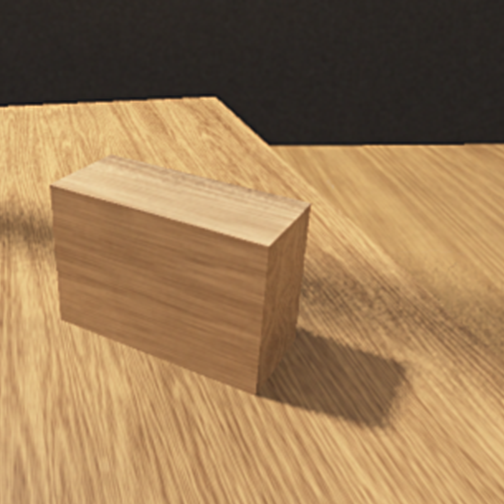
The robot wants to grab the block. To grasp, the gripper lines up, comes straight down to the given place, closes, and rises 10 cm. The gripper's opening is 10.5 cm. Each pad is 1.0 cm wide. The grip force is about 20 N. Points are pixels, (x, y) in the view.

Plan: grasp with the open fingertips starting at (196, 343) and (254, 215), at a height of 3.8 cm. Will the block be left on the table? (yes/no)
no
